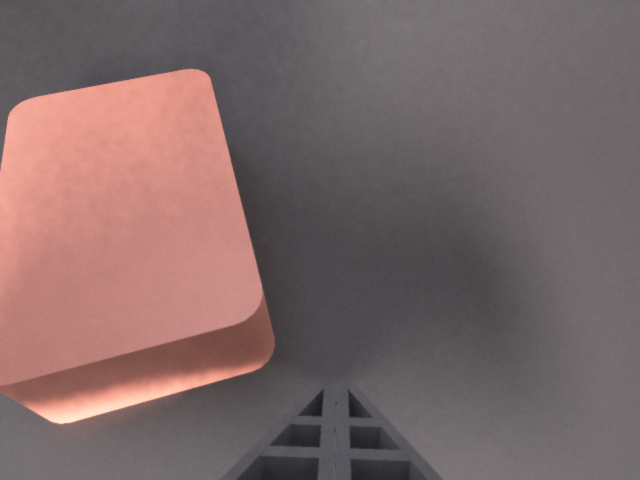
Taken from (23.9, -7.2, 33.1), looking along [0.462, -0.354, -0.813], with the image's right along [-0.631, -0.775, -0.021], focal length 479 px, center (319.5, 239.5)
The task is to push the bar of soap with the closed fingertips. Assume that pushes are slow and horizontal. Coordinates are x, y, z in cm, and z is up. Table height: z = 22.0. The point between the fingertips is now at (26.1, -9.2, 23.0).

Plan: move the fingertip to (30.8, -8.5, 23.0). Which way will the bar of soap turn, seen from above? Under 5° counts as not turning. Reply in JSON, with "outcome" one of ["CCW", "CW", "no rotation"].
{"outcome": "no rotation"}

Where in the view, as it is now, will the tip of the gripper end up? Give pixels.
(191, 276)
